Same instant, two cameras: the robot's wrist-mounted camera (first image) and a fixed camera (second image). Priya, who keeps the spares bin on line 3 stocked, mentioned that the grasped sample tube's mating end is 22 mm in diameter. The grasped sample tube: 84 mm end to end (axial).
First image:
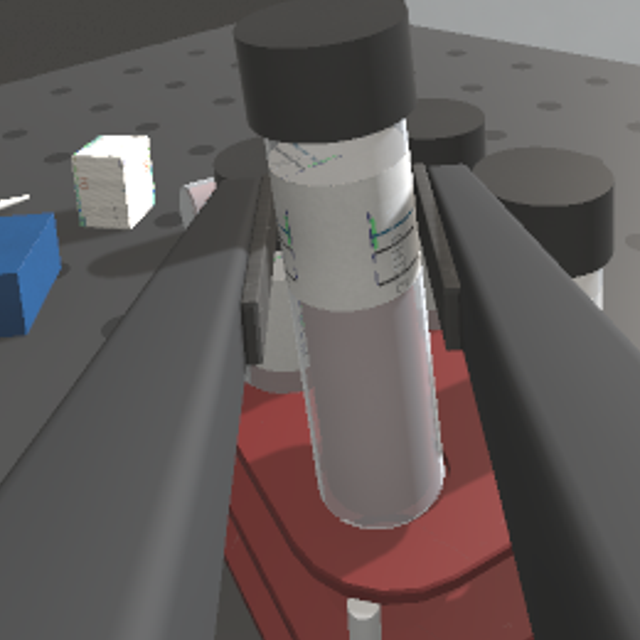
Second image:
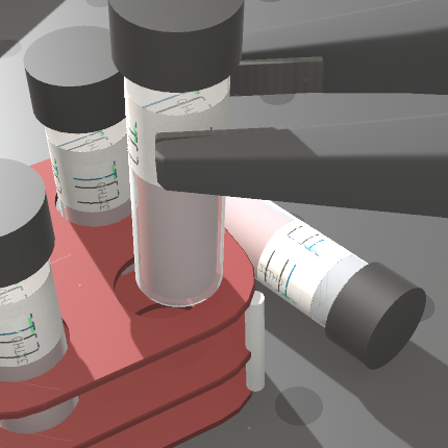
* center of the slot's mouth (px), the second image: (161, 282)
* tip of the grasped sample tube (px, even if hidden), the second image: (179, 275)
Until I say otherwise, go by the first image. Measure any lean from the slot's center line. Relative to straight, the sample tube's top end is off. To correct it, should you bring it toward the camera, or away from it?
away
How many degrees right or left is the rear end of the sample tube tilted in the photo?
3.5° left.
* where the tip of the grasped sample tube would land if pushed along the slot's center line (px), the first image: (382, 491)
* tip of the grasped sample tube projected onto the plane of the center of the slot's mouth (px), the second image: (179, 282)
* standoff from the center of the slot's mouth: 3 mm
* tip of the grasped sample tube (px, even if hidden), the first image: (381, 477)
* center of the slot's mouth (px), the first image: (382, 470)
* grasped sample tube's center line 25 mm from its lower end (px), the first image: (365, 354)
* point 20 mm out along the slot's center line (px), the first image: (377, 371)
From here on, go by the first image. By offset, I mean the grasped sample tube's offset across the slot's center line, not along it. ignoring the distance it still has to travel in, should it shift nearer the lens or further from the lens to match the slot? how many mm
further from the lens, 5 mm
